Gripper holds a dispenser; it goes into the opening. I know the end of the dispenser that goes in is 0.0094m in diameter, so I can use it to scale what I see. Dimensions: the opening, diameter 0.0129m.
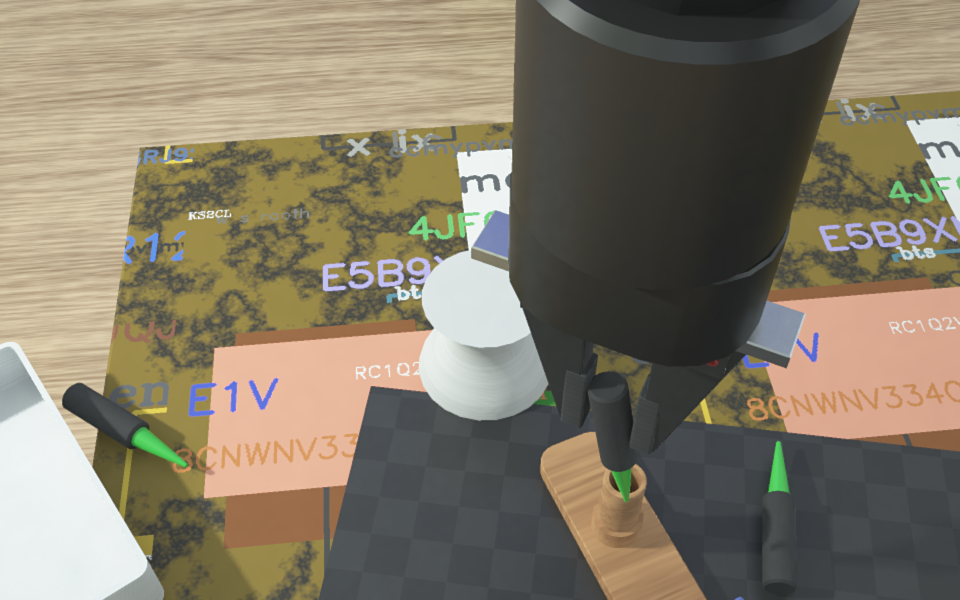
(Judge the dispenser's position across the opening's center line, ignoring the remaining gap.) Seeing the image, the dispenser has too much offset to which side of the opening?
The right

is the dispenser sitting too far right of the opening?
yes

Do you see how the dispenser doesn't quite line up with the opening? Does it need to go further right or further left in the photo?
It needs to go further left.

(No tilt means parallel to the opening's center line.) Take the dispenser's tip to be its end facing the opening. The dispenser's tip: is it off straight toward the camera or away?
Toward, by 2°.

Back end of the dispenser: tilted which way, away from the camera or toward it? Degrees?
Away from the camera, 2°

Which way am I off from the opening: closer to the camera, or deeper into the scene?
Closer to the camera.

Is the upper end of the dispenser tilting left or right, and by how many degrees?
Left, 12 degrees
